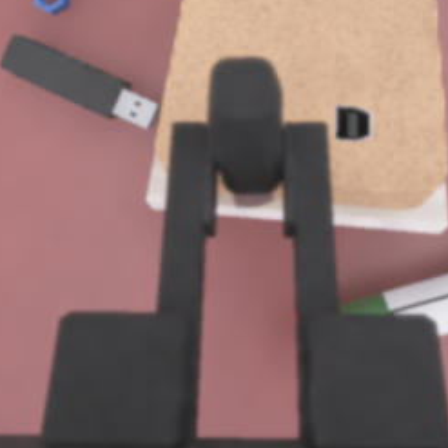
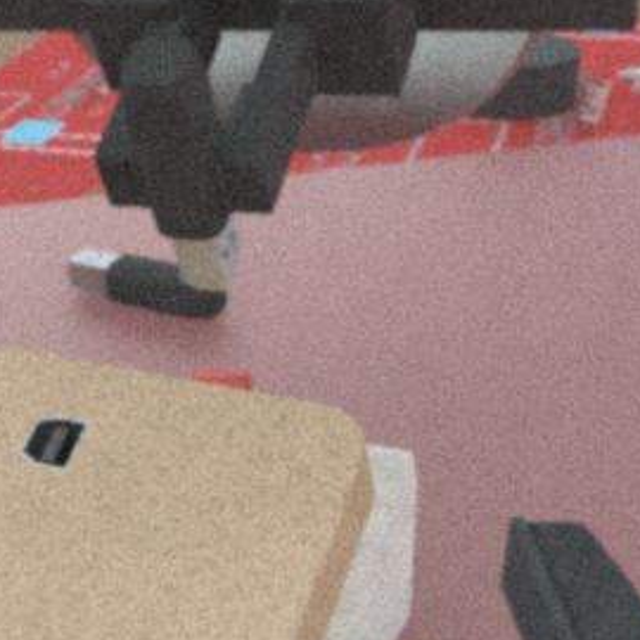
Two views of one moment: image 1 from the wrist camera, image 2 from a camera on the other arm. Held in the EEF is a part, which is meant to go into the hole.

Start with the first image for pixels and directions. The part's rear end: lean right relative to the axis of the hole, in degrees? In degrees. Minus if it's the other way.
-0.9
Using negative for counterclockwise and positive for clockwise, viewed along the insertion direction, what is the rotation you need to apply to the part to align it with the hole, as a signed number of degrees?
+4.9°
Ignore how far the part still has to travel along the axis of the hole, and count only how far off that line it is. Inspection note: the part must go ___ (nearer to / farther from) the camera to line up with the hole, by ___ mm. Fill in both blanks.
Farther from, 26.1 mm
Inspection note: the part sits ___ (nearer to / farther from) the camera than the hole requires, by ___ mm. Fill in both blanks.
Nearer to, 26.1 mm
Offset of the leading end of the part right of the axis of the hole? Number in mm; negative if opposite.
-18.2
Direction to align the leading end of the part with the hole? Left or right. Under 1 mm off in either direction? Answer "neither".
right
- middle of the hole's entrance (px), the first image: (353, 123)
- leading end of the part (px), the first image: (254, 187)
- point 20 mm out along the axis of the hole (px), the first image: (366, 82)
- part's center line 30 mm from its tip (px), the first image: (246, 120)
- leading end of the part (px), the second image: (211, 269)
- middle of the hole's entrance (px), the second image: (53, 441)
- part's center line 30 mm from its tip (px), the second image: (172, 118)
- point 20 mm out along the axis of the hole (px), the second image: (15, 360)
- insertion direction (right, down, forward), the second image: [0.24, 0.59, 0.77]
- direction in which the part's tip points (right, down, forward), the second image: [0.23, 0.59, 0.77]
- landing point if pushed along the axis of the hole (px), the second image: (233, 345)
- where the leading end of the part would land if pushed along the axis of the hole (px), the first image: (256, 212)
